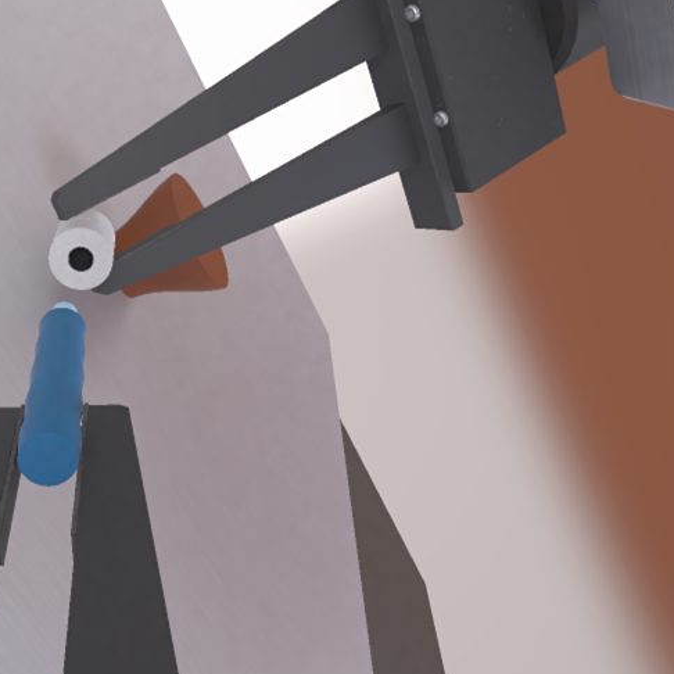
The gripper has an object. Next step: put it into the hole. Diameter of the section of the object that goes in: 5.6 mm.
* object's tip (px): (64, 313)
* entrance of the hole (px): (80, 259)
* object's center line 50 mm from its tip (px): (53, 413)
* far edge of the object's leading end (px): (61, 325)
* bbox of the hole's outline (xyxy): [68, 247, 93, 271]
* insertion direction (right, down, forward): [-0.05, -0.35, 0.93]
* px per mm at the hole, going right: 4.0
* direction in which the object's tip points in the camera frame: [-0.10, -0.36, 0.93]
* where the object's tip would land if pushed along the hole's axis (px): (76, 265)
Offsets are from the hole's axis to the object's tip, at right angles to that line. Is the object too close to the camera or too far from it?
Too far
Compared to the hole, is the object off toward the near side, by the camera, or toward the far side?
Toward the far side, 1.9 mm.
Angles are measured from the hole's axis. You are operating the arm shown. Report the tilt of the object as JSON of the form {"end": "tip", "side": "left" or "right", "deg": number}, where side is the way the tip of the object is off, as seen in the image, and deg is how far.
{"end": "tip", "side": "left", "deg": 2}
